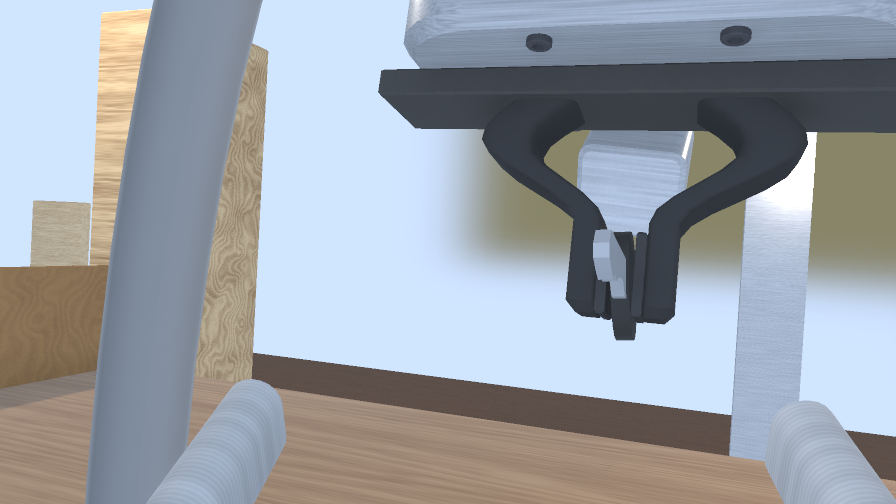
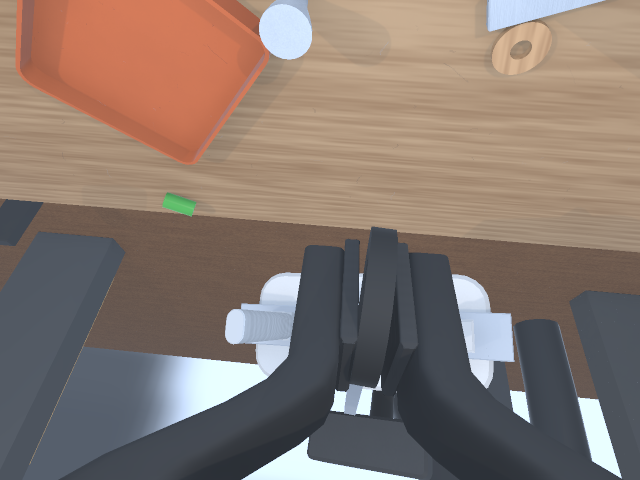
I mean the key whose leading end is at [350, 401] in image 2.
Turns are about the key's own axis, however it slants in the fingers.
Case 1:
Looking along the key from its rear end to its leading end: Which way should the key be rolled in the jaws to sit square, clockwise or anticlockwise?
anticlockwise
